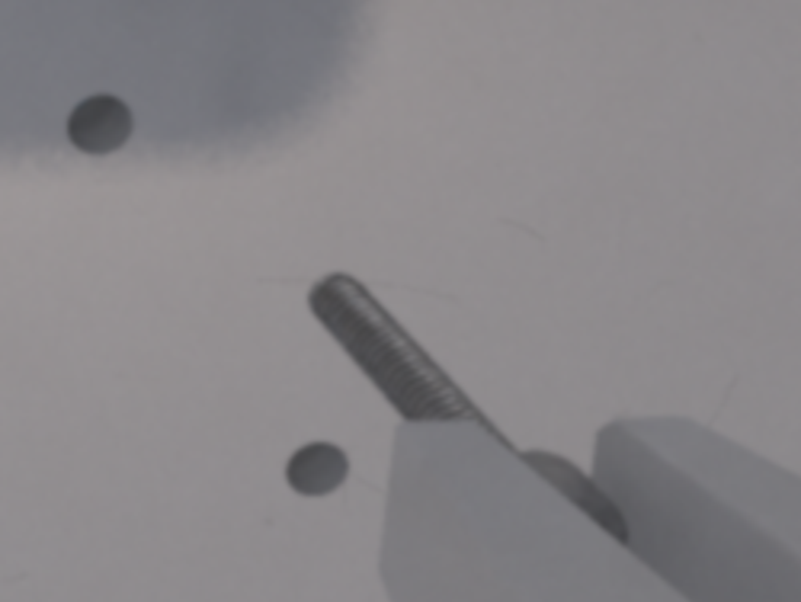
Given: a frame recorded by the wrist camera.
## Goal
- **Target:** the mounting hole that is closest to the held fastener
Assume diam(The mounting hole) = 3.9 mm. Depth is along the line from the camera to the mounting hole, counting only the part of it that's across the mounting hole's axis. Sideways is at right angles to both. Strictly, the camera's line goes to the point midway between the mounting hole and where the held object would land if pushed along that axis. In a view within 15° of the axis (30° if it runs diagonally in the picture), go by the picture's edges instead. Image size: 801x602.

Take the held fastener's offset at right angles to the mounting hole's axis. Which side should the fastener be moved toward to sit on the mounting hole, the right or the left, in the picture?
left
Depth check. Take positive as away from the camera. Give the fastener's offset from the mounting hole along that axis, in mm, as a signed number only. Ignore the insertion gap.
+8
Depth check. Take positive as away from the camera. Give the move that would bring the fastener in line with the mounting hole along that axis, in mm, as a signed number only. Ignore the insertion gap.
-8
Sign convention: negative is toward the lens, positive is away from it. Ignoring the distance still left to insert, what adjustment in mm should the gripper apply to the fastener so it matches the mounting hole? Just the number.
-8
